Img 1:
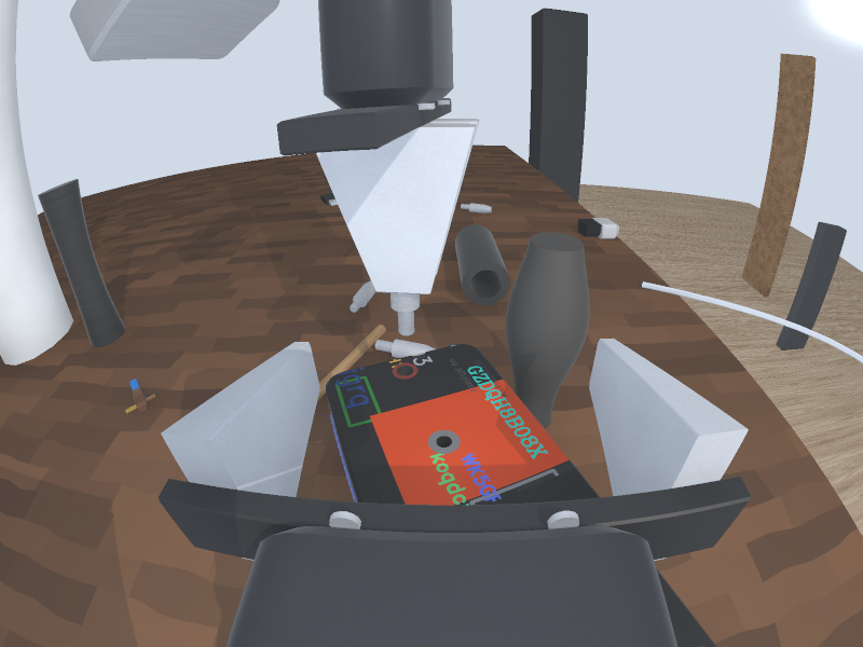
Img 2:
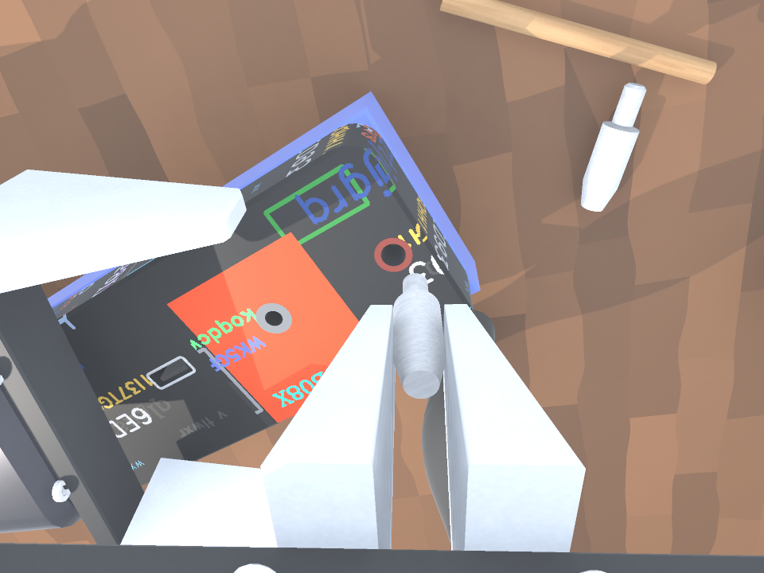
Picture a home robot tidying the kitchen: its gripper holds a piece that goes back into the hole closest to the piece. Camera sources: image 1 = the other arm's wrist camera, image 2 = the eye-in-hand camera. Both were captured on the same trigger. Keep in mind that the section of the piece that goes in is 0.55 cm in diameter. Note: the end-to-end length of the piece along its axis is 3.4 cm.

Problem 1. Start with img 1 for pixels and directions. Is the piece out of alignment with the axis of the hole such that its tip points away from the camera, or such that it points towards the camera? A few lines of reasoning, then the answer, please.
Tip at (406, 333)
10 mm back along its center line: (405, 307)
If it were straight, that would be at (405, 308)
The difference has a component of 0.4 px away from the camera
At about 1.48 px/mm, that's 0.4 / 1.48 = 0.3 mm
Its rear end leans asin(0.3 / 10) = 2° that way, so its tip points towards the camera
Answer: Towards
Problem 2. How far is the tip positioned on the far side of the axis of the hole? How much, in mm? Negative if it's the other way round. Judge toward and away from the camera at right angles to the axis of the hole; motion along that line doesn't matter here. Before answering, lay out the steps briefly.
Img 1: tip at (406, 333), hole at (405, 370)
Img 2: tip at (415, 282), hole at (393, 255)
Let g be the gap along the axis, d the offset away from img 1's camera, and s the offset to the right in img 1
s ≈ 1.5 mm
In img 1 it looks 12.9 mm out along the axis: 0.78 g + 0.62 d = 12.9
In img 2 it looks 5.2 mm across the axis (right is positive): 0.95 d + 0.32 s = 5.2
Solving: g = 12.6 mm, d = 5.0 mm
Answer: 5.0
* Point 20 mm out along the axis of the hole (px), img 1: (401, 322)
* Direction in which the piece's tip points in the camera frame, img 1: [0.02, 0.86, 0.51]
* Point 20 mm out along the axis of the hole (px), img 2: (390, 299)
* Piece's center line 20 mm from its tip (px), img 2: (418, 335)
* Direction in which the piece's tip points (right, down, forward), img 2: [0.02, -0.51, 0.86]
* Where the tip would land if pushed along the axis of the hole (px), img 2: (414, 255)
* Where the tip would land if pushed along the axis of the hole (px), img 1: (408, 362)
